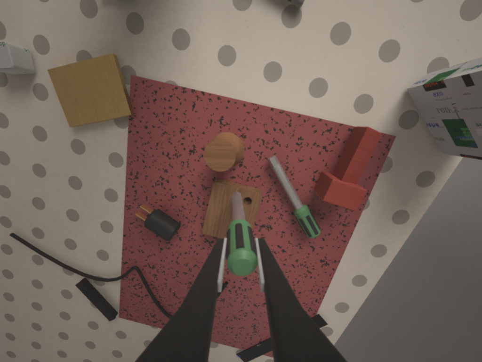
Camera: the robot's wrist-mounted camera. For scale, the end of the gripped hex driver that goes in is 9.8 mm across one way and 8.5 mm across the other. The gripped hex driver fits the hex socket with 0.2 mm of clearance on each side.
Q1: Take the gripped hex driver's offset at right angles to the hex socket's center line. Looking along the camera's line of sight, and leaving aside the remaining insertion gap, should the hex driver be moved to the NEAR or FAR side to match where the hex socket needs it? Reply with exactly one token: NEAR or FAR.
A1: FAR
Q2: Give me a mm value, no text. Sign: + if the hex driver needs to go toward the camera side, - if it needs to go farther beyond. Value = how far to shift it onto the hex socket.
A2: -7.7
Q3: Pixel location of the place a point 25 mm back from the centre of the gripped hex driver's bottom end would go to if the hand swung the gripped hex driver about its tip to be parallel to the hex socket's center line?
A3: x=233, y=204
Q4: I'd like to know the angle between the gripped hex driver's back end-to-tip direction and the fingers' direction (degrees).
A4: 4 deg
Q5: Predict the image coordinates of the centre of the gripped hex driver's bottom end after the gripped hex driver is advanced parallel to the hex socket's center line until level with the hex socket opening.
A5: x=237, y=192
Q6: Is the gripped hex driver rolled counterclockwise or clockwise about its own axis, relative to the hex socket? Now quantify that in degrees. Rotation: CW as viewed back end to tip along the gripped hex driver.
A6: Unclear from this view: probably between 7 deg clockwise and 21 deg counterclockwise. A closer look or another angle would help.
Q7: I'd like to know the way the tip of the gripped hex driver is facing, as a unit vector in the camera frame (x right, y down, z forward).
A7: [-0.05, -0.28, 0.96]
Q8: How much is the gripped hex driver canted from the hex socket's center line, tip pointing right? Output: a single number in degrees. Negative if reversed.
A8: -8
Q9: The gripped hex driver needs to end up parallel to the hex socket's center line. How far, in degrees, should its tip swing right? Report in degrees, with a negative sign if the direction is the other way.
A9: 8
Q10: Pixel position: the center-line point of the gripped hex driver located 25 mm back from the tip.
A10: x=237, y=205
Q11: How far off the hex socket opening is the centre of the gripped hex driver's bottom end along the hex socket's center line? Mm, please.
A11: Unclear at this size: roughly 6 to 28 mm. A closer look would help.
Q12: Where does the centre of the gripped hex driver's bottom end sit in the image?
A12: x=236, y=195
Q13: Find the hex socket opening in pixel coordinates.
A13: x=247, y=201
